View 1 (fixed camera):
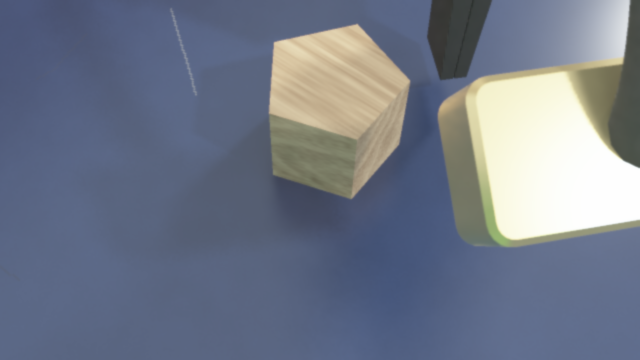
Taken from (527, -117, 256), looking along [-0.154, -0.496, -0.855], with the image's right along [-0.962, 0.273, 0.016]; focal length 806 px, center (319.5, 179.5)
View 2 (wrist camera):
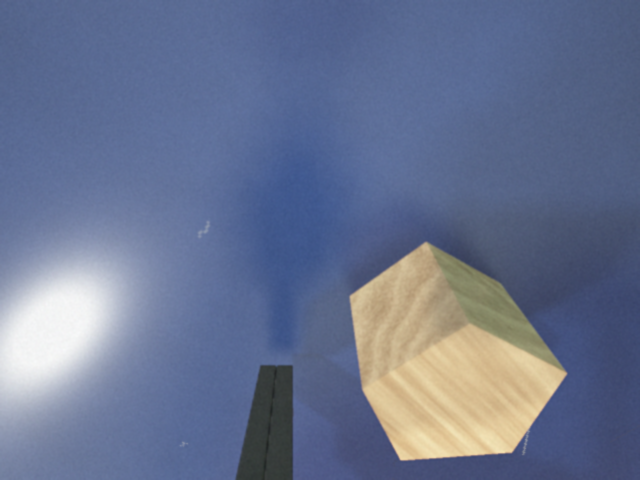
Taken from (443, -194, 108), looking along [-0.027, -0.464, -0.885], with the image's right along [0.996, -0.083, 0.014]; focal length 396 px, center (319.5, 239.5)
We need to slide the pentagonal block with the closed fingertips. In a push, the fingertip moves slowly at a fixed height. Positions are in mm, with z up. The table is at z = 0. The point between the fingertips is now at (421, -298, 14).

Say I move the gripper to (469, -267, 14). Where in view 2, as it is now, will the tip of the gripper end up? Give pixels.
(424, 303)

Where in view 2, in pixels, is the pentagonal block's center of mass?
(440, 349)

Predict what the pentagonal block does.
It slides, and turns clockwise by about 40° (seen from above).

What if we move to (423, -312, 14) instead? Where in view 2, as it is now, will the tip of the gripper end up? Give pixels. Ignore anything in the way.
(289, 417)

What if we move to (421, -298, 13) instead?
(277, 386)

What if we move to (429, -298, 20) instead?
(299, 401)
